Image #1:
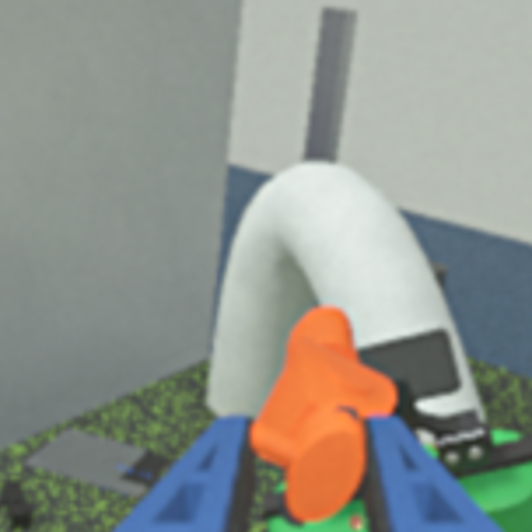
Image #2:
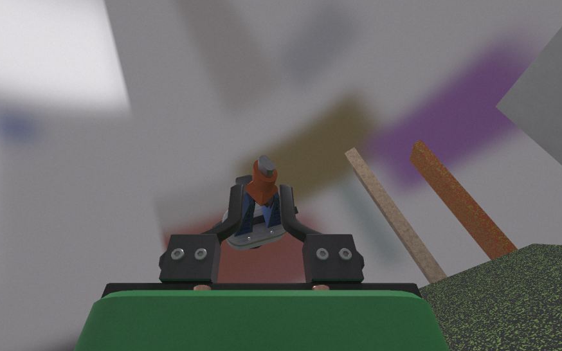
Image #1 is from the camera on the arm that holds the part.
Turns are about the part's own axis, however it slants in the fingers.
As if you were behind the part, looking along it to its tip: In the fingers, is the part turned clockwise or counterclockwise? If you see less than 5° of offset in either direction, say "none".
Clockwise
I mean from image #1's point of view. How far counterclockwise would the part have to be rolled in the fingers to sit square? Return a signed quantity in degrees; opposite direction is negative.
27
